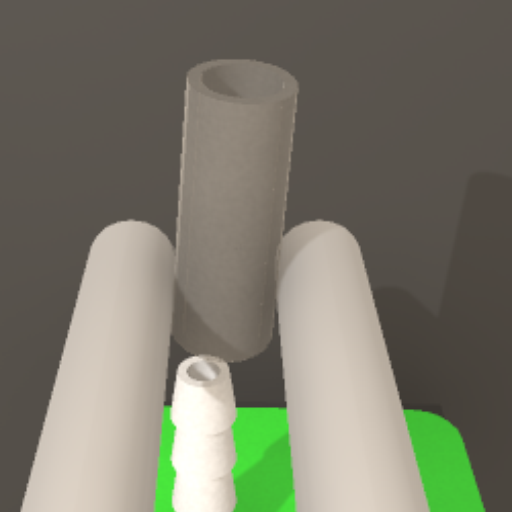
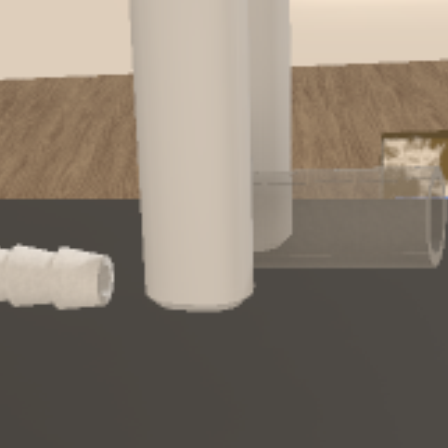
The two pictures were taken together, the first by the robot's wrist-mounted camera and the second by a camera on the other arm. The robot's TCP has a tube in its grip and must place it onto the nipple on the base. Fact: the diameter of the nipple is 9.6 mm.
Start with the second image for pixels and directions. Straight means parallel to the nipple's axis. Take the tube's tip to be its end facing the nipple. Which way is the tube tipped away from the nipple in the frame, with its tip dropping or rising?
dropping
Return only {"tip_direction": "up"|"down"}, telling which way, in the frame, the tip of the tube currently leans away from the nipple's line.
{"tip_direction": "down"}
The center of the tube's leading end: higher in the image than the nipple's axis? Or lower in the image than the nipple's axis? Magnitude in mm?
9.3 mm higher
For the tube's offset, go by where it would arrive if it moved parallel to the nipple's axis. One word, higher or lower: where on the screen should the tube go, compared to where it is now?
lower
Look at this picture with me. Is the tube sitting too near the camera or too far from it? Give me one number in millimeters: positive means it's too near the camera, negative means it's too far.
+6.0 mm
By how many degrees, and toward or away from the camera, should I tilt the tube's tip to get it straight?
5 degrees, toward the camera.
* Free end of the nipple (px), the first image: x=203, y=370
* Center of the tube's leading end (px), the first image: x=221, y=329
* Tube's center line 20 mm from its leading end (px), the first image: x=232, y=193
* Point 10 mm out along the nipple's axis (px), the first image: x=203, y=308
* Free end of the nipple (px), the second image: x=105, y=280
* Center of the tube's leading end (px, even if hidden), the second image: x=185, y=220
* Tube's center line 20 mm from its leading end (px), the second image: x=323, y=218
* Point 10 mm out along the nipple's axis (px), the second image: x=169, y=284
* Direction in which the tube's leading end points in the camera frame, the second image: [-0.90, -0.05, 0.44]
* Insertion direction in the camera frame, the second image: [-0.93, -0.09, 0.35]
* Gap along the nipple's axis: 13.6 mm
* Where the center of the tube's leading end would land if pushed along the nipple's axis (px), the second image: x=95, y=217
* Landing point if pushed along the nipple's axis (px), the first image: x=221, y=420
